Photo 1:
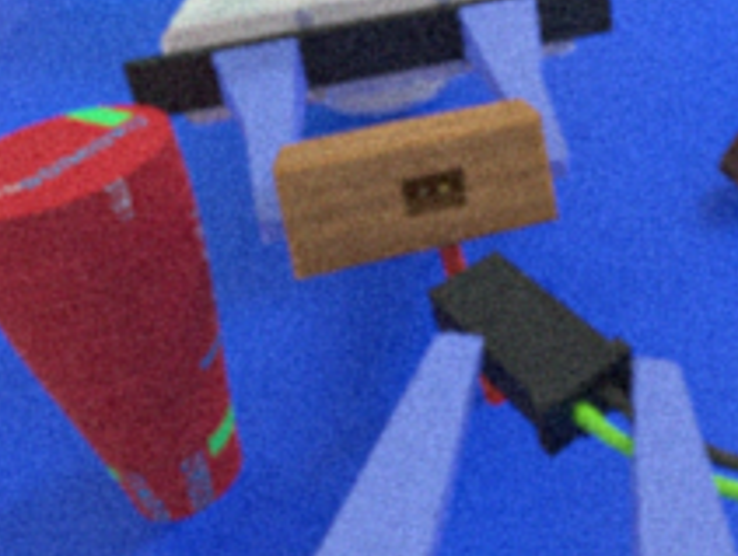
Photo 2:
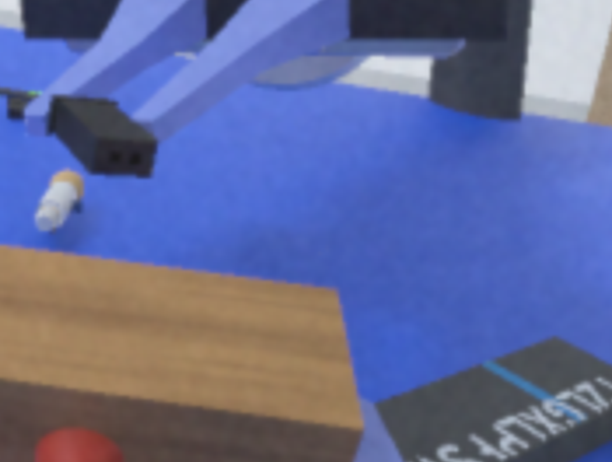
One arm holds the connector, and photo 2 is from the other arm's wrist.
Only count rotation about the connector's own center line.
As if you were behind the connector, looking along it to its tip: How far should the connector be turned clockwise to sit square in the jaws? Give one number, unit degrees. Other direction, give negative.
16

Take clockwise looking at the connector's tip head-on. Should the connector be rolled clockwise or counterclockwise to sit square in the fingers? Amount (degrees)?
counterclockwise, 16°

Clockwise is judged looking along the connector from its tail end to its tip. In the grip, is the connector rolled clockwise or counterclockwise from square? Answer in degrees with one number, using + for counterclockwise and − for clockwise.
16

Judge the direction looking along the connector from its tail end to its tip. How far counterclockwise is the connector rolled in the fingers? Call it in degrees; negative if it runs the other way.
16
